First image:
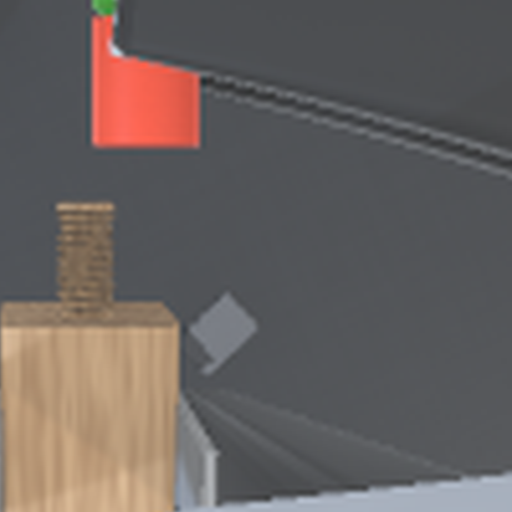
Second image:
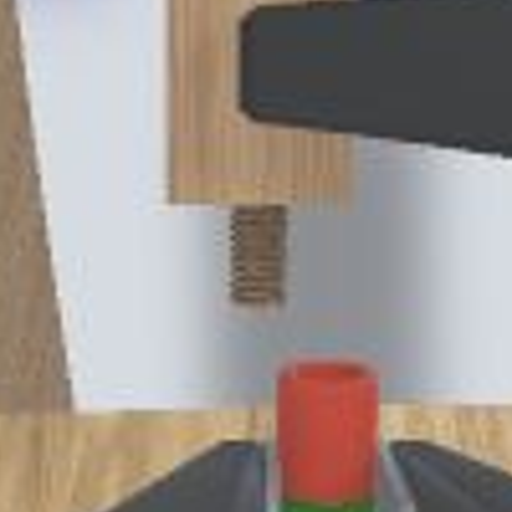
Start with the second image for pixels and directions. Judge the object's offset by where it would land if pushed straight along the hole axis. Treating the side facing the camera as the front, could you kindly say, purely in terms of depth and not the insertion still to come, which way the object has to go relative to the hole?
Toward the front
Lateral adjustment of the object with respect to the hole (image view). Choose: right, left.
Right
